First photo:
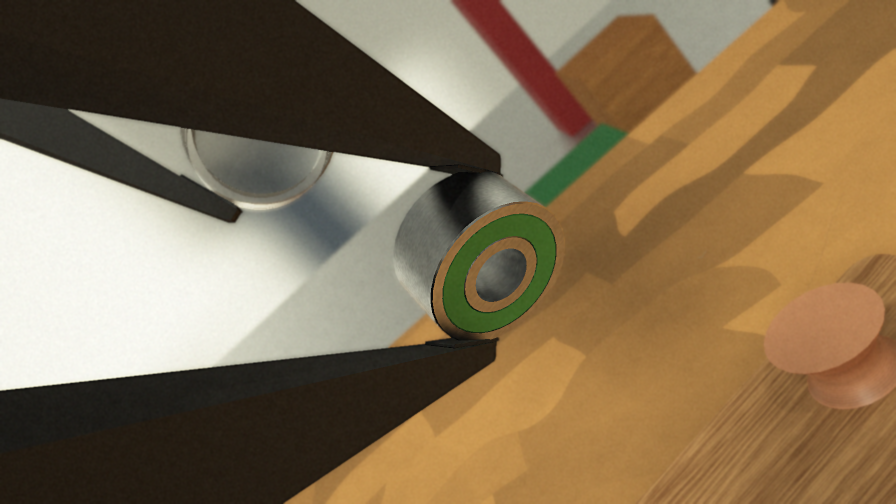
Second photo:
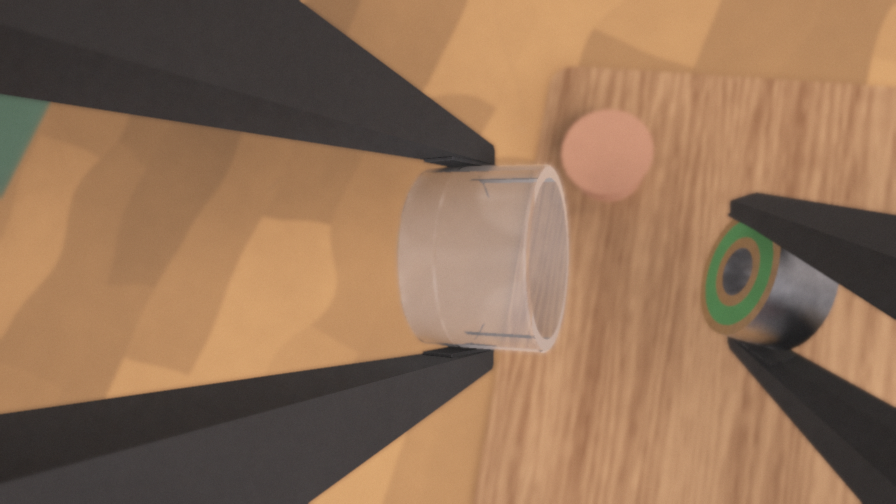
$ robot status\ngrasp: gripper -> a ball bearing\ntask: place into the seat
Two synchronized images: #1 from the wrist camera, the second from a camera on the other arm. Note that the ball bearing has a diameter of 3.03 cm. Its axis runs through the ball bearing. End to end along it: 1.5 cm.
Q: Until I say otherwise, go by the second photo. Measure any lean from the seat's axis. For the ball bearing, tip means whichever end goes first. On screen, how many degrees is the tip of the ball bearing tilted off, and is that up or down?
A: 14°, up
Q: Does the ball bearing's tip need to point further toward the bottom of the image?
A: Yes
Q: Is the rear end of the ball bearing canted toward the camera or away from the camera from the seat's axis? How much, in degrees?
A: Away, 31°
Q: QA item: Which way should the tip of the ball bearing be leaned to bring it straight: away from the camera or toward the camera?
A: The tip should be leaned 31° away from the camera.
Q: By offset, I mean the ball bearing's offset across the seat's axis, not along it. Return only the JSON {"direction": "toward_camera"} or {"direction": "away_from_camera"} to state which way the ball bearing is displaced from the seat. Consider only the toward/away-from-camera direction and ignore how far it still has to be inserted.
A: {"direction": "away_from_camera"}
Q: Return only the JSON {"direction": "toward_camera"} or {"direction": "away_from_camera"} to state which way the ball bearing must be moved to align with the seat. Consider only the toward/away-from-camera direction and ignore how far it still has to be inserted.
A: {"direction": "toward_camera"}
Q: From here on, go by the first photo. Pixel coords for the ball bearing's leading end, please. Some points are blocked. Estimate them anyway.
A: [459, 238]
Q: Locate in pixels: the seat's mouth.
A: [260, 128]
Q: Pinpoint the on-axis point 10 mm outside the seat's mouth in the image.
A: [261, 120]
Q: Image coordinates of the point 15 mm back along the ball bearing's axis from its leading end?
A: [501, 275]
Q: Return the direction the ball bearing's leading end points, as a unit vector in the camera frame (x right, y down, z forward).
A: [-0.51, -0.47, 0.72]
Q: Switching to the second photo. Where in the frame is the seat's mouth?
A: [550, 258]
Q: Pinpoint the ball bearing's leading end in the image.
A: [737, 271]
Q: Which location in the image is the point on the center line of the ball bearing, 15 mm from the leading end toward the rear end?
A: [793, 288]
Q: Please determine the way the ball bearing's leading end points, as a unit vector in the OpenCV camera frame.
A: [-0.95, -0.27, -0.16]
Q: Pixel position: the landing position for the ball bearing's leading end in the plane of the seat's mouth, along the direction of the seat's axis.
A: [592, 268]
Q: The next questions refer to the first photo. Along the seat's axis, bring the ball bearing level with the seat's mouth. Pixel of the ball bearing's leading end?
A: [421, 241]
